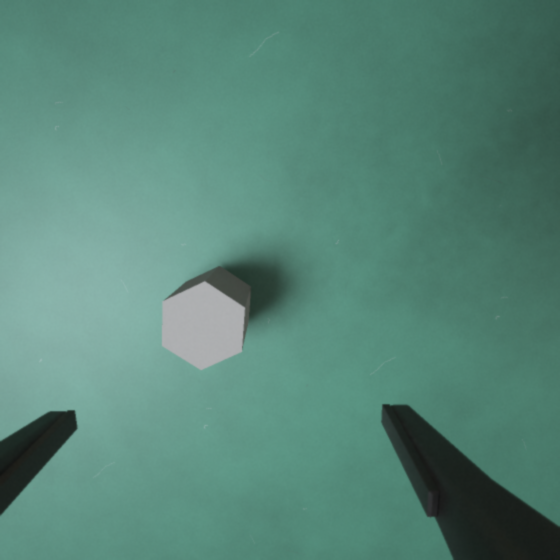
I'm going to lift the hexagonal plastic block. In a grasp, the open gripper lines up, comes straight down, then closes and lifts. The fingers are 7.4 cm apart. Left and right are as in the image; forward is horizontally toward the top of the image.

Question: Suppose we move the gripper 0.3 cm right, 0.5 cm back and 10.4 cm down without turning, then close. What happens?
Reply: A finger hits the hexagonal plastic block on the way in.
